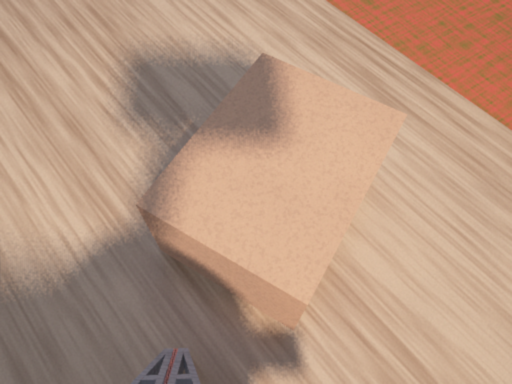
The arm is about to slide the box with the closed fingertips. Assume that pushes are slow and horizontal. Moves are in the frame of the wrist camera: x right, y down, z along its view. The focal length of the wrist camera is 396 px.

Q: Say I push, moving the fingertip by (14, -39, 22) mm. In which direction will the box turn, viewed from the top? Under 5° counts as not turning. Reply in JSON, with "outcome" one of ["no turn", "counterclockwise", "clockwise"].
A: {"outcome": "clockwise"}

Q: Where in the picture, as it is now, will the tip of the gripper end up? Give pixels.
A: (217, 248)

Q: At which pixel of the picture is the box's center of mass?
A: (277, 185)

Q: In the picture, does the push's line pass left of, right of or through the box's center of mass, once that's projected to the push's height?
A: Left of it
